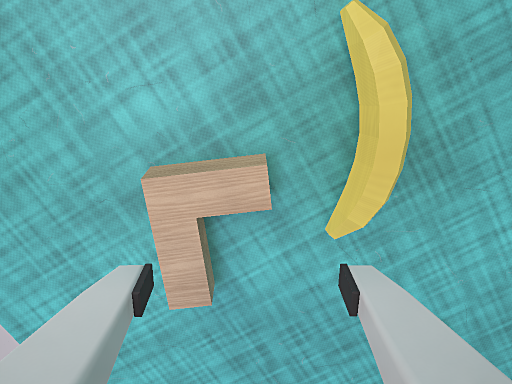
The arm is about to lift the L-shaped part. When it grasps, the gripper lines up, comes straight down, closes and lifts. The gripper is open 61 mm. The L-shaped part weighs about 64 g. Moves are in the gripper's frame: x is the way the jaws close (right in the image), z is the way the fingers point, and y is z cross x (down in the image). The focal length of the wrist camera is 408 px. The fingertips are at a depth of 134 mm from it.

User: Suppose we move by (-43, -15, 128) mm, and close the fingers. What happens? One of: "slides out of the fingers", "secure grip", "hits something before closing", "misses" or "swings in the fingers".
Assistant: misses

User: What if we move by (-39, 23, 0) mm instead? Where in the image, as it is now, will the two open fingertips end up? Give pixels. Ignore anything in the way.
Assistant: (43, 331) and (220, 331)

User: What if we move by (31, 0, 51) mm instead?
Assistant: (248, 213) and (383, 214)
